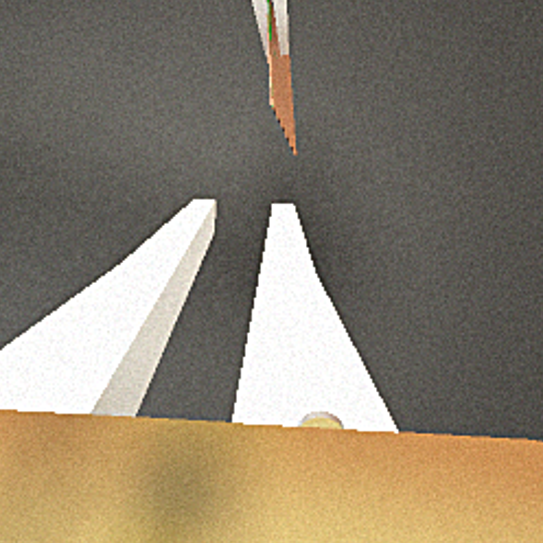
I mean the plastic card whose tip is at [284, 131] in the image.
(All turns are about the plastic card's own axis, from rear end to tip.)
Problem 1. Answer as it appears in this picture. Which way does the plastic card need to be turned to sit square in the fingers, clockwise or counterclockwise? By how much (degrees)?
Clockwise, 8.8°

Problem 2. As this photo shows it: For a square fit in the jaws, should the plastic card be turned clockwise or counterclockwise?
Clockwise

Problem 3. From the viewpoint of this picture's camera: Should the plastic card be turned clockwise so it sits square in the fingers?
Yes

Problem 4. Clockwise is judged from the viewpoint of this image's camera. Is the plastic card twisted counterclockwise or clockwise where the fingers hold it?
Counterclockwise
